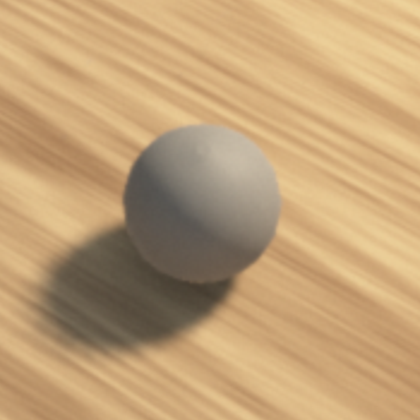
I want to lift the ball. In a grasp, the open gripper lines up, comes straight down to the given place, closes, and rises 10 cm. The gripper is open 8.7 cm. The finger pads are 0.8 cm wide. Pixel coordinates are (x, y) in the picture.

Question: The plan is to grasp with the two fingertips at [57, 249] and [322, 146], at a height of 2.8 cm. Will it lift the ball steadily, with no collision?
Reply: Yes.
